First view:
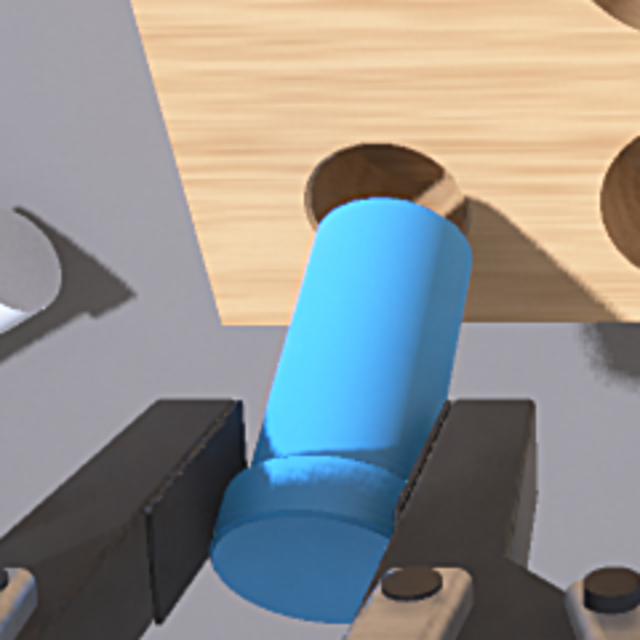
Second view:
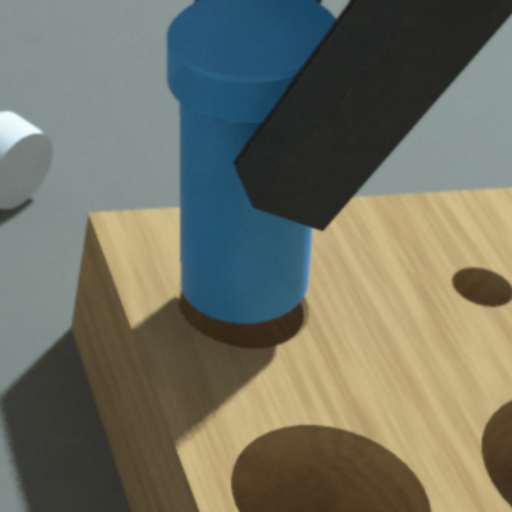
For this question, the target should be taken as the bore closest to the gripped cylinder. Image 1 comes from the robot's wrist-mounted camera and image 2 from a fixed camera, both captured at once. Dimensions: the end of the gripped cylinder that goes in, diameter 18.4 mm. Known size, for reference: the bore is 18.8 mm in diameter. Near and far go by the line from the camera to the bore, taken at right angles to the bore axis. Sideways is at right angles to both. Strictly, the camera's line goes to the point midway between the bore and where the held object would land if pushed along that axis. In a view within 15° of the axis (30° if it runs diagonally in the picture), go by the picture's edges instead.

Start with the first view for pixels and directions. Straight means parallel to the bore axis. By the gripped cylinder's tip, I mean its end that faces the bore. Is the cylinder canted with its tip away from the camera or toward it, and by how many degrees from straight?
Tip toward the camera, 9°

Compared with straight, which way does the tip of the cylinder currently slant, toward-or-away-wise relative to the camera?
Toward the camera

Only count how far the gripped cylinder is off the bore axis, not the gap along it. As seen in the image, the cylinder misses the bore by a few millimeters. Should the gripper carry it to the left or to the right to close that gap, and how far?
To the left, 2.1 mm

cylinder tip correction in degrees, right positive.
3
